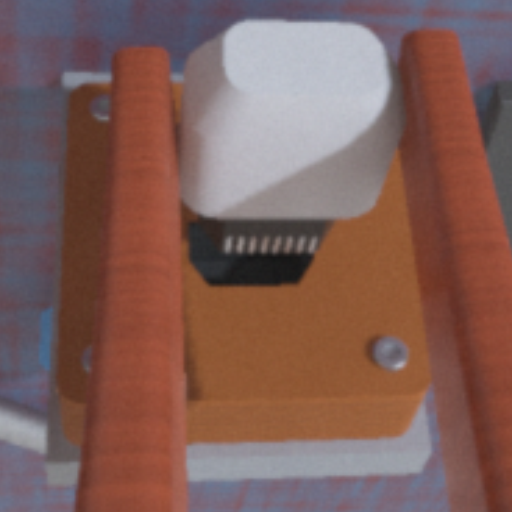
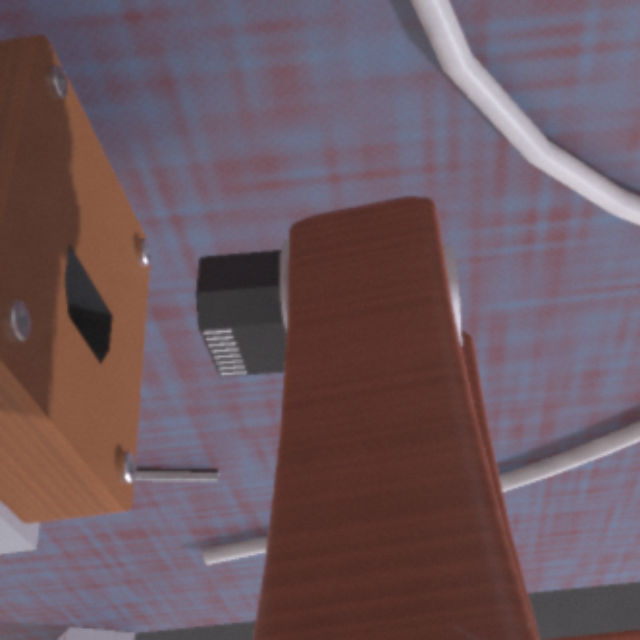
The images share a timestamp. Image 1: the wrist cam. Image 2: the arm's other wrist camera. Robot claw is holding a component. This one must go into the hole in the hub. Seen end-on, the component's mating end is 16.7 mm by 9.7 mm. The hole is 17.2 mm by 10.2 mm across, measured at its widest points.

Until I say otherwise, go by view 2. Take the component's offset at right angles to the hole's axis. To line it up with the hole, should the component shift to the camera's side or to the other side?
the other side
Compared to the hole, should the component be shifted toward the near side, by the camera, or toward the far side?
Toward the far side, 2.8 mm.
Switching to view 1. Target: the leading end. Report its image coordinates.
[266, 217]
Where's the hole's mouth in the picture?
[251, 252]
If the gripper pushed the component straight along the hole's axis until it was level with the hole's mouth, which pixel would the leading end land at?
[254, 284]
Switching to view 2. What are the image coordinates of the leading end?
[211, 323]
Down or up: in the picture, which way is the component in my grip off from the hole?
down
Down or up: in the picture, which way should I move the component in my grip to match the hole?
up
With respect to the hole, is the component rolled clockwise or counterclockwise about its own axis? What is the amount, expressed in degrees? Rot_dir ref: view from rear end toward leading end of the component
0.0°
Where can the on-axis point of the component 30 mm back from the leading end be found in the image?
[436, 305]
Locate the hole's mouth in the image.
[88, 310]
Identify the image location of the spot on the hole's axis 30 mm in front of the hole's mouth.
[305, 281]
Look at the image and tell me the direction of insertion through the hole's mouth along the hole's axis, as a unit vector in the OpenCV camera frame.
[-0.99, 0.13, 0.05]
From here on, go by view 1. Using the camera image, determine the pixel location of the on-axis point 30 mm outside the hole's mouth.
[271, 123]
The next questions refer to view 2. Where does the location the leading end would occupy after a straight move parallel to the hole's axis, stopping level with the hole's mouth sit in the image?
[85, 340]
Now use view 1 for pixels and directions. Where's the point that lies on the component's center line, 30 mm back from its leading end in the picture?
[300, 74]
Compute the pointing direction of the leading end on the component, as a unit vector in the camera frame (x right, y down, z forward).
[-0.12, 0.56, 0.82]
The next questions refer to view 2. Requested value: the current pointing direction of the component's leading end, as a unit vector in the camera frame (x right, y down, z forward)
[-1.00, 0.08, 0.05]
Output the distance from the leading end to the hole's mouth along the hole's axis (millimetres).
17.1 mm
